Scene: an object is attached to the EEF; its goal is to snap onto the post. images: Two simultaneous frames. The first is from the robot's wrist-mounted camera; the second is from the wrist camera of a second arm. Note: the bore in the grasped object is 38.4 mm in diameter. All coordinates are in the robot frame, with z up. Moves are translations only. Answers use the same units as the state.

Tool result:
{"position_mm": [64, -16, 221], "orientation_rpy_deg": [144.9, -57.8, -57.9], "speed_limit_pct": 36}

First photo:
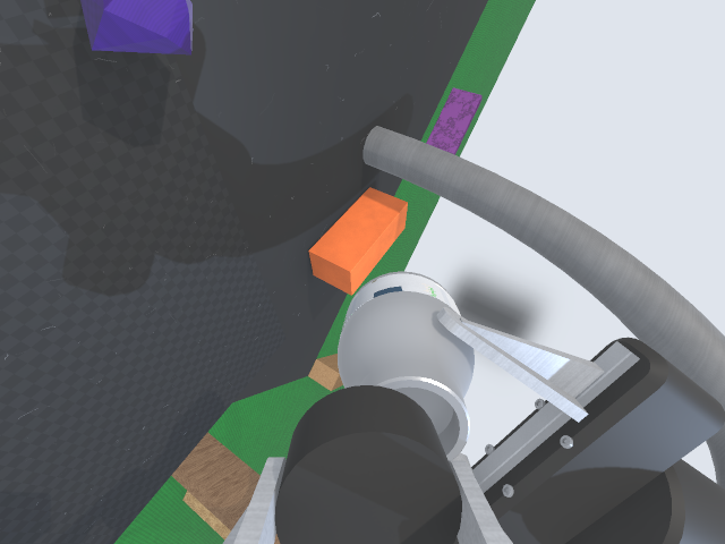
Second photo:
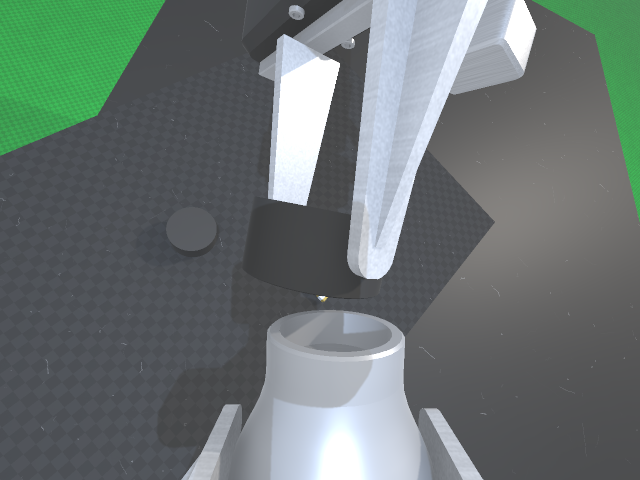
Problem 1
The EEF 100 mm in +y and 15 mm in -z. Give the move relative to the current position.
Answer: [0, 100, -15]
